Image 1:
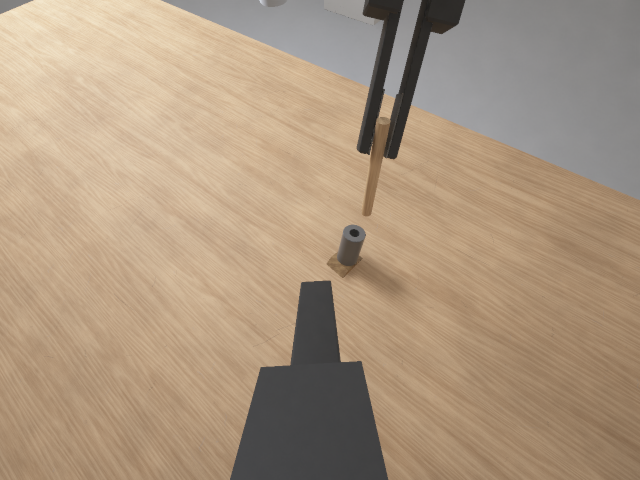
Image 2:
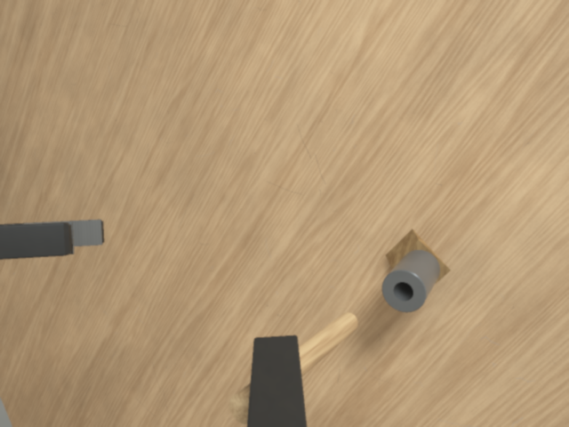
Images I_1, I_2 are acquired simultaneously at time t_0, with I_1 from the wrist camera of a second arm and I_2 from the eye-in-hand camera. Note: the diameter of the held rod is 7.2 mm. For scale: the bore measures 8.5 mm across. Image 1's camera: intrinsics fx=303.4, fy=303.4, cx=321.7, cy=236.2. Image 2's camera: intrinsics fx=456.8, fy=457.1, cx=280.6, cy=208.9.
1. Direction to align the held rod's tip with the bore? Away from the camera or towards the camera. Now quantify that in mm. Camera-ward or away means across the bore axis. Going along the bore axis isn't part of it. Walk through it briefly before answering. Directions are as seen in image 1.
Image 1: leading end at [366, 212], bore at [354, 233]
Image 2: leading end at [348, 322], bore at [403, 291]
Let g be the gap along the axis, d the offset away from image 1's camera, and s the offset to the right in image 1
s ≈ 3.9 mm
In image 1 it looks 16.0 mm out along the axis: 0.66 g + 0.75 d - 0.01 s = 16.0
In image 2 it looks -9.3 mm across the axis (right is positive): 0.96 d + 0.29 s = -9.3
Solving: g = 36.6 mm, d = -10.9 mm
Final answer: away, 10.9 mm
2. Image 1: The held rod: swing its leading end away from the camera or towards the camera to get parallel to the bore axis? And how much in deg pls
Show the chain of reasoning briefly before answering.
If it were straight, the held rod would be seen about 46° from end-on
It's seen about 44° from end-on
Its rear end leans 46 - 44 = 2° towards the camera, so its leading end points away from the camera
Final answer: towards, 2°
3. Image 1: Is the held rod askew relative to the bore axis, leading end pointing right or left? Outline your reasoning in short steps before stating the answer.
Leading end at [366, 212]
50 mm back along its center line: [377, 153]
If it were straight, that would be at [385, 152]
The difference has a component of 7.5 px left
At about 1.76 px/mm, that's 7.5 / 1.76 = 4.3 mm
Its rear end leans asin(4.3 / 50) = 5° that way, so its leading end points right
Final answer: right
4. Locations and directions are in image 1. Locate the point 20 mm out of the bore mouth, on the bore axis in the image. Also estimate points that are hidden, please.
[359, 216]
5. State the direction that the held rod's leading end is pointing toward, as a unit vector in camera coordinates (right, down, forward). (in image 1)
[-0.01, 0.62, 0.79]
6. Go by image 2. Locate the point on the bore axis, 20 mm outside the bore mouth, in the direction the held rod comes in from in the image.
[391, 308]
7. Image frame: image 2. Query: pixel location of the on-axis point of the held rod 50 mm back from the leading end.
[283, 375]
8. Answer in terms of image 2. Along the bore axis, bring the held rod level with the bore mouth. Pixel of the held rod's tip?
[376, 290]
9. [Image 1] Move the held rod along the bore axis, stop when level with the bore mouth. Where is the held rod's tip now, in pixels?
[356, 244]
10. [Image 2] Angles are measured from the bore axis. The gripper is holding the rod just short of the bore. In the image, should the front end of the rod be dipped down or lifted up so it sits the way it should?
up
